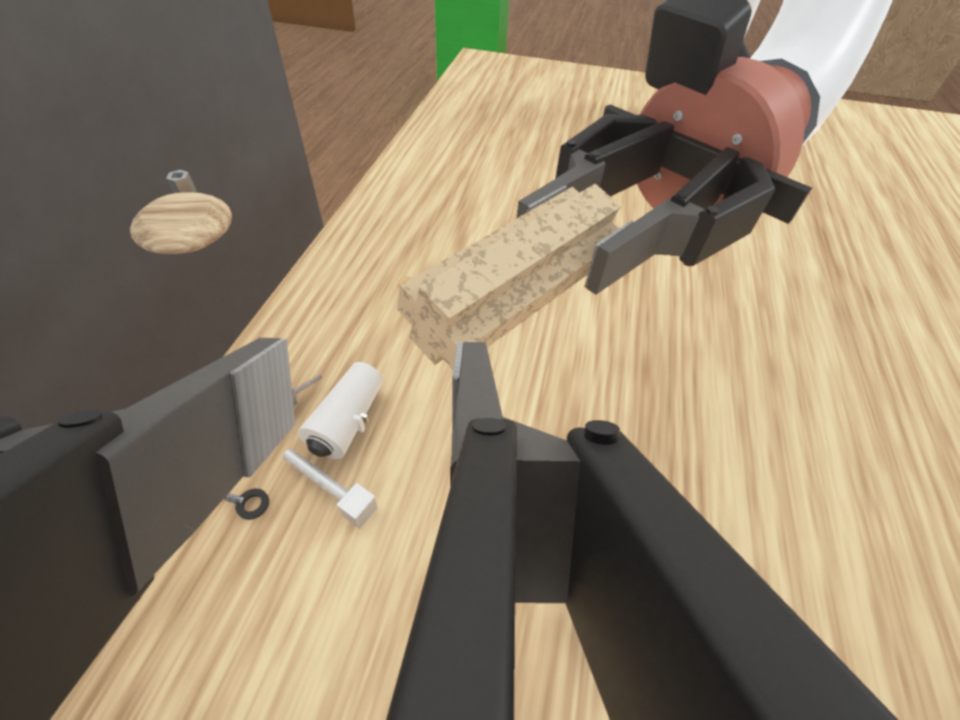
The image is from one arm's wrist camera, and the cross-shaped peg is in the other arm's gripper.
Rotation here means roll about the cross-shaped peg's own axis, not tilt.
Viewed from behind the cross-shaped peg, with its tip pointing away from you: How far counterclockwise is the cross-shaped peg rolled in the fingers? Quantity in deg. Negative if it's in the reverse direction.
15

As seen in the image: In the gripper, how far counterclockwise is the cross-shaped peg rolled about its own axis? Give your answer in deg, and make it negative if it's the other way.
-15

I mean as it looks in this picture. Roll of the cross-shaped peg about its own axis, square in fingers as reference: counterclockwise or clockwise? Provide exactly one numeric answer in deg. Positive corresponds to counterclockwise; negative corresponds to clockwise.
-15

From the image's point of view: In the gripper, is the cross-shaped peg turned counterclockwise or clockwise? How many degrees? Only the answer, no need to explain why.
15 deg clockwise
